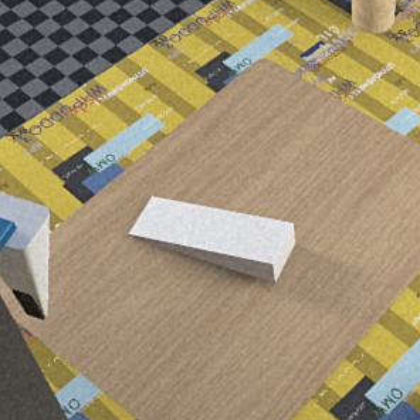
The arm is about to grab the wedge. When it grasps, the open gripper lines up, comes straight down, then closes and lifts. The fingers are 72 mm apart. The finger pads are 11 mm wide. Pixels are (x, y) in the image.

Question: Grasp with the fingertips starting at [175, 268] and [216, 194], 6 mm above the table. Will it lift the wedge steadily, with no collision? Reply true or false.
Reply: true
